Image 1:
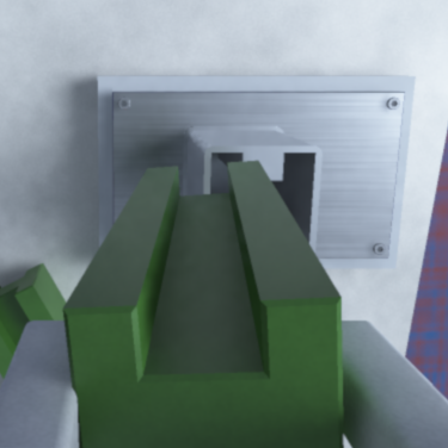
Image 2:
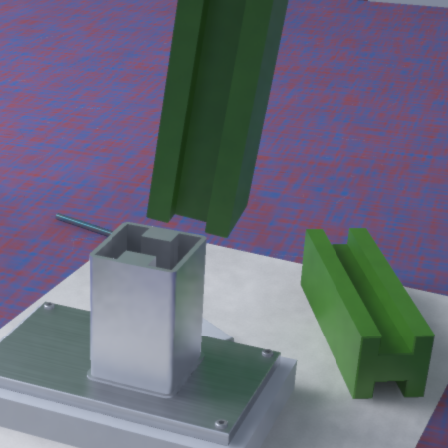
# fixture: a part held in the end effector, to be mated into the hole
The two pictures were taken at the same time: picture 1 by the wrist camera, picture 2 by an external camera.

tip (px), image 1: x=205, y=217
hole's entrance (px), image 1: x=261, y=203
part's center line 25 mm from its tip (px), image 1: x=205, y=235
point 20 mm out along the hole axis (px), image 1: x=272, y=215
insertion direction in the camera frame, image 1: [0.00, -0.23, 0.97]
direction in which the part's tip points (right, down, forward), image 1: [0.12, -0.23, 0.97]
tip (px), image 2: x=197, y=212
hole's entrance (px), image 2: x=148, y=245
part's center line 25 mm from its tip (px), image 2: x=206, y=162
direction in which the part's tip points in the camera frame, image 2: [-0.11, 0.83, 0.55]
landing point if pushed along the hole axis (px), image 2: x=195, y=254
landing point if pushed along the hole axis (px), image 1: x=199, y=205
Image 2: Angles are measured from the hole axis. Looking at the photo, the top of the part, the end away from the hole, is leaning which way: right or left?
right
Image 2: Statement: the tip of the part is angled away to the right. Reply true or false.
false
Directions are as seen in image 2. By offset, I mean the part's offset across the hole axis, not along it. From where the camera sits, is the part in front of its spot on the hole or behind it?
in front
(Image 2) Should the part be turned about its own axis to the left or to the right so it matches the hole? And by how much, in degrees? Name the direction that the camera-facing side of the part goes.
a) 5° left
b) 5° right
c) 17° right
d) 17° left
a
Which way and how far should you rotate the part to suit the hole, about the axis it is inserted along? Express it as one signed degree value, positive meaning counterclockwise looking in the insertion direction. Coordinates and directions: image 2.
-5°
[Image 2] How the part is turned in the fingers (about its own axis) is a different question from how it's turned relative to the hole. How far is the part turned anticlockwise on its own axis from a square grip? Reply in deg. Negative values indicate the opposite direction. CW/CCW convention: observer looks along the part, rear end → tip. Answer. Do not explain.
5
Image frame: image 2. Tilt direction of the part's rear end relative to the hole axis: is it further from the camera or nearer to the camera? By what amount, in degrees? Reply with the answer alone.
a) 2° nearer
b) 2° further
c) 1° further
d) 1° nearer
a
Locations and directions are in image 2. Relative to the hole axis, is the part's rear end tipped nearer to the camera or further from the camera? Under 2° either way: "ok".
nearer
